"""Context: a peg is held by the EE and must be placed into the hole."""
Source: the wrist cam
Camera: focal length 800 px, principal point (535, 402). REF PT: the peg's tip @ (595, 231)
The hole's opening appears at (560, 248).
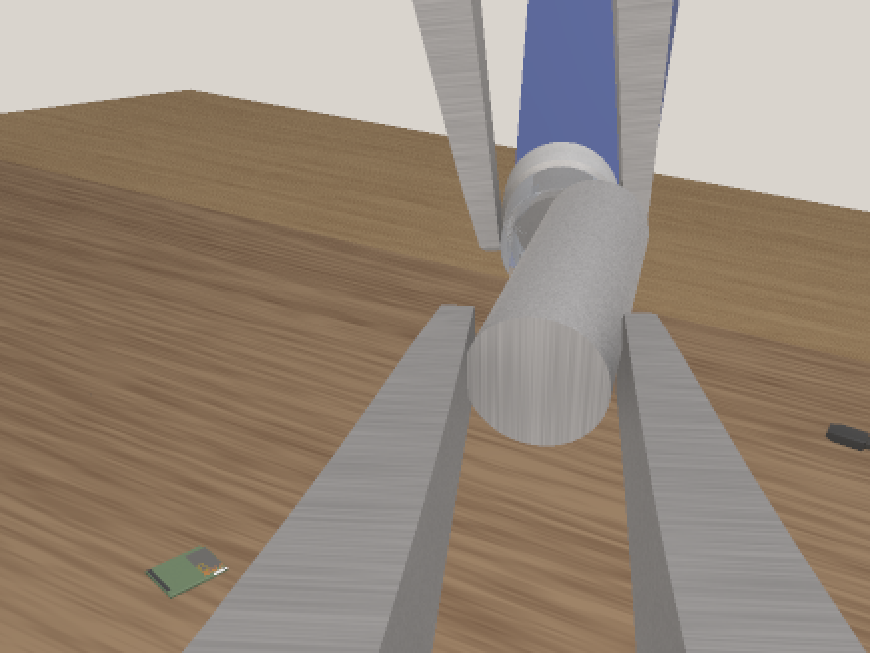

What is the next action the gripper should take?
Swing the peg's back end 10 degrees right, pivoting on its leading end. Move the peg 9.6 mm left and 16.6 mm away from the camera. Then slide it straight in.
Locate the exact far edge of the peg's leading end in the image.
(596, 279)
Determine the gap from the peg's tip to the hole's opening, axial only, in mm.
30.6
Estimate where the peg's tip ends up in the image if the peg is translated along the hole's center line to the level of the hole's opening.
(592, 190)
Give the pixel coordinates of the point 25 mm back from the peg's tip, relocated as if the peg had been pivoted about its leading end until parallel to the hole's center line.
(599, 272)
